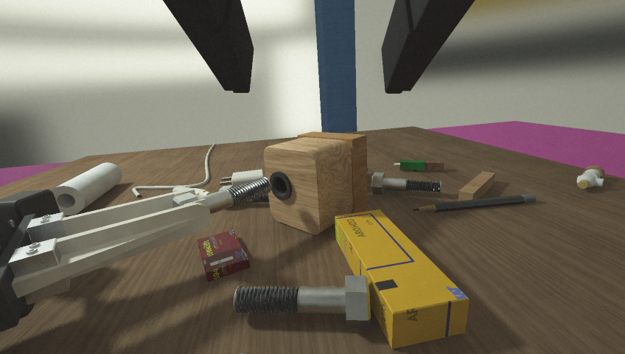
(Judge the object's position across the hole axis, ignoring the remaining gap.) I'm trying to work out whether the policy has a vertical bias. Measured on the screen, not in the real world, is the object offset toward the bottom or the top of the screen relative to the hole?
Top
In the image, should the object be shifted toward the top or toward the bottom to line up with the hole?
Toward the bottom
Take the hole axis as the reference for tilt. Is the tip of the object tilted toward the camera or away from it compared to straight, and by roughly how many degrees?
Toward the camera, 4°
